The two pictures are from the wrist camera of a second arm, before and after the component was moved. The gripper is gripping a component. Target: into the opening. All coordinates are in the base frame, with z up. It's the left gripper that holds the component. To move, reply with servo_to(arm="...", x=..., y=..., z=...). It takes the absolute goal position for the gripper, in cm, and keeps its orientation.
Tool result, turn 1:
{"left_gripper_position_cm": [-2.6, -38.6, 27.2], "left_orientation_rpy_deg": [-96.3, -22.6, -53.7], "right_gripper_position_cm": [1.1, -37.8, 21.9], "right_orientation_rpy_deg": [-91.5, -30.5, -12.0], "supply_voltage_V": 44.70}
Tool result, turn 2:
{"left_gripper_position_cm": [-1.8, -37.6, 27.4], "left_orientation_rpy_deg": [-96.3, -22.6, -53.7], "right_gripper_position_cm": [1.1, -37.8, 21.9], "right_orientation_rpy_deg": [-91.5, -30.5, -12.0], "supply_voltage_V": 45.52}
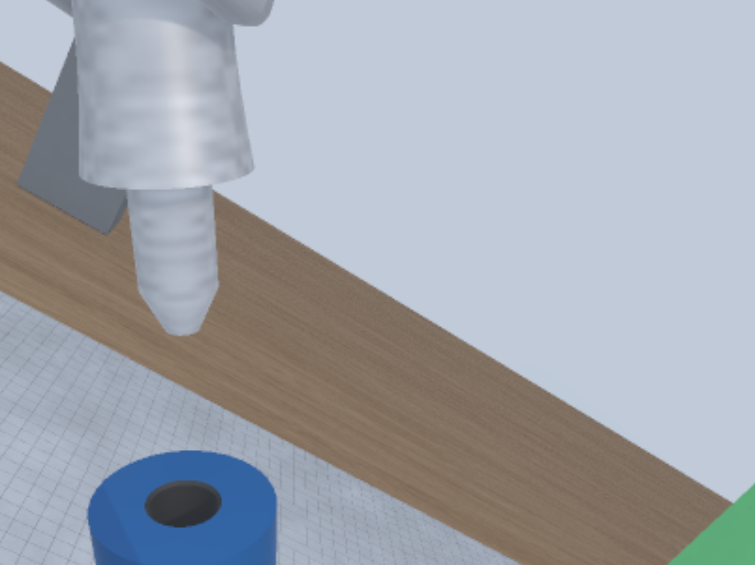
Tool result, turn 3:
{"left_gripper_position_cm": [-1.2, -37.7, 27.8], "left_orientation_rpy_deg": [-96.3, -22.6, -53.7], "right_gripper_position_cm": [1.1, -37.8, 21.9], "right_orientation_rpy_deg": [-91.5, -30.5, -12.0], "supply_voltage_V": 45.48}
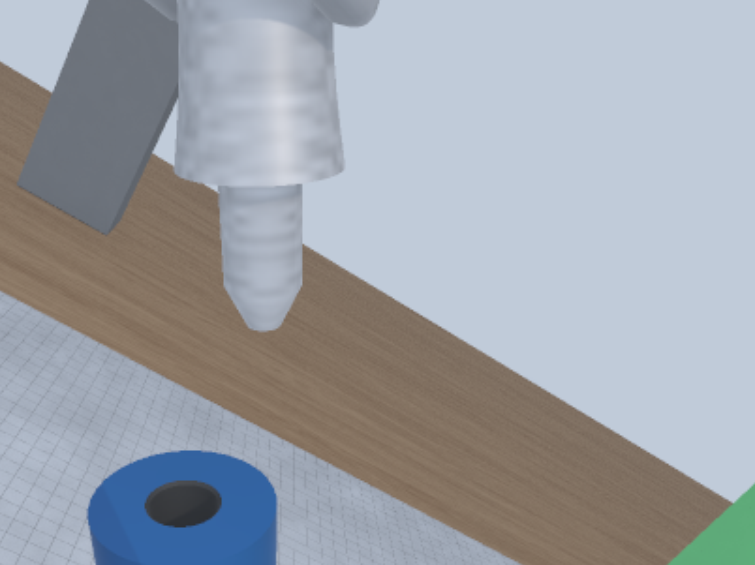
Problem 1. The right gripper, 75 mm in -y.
servo_to(arm="right", x=1.1, y=-45.3, z=21.9)
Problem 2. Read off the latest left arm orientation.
[-96.3, -22.6, -53.7]
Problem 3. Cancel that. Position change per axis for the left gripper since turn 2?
[0.6, -0.1, 0.4]
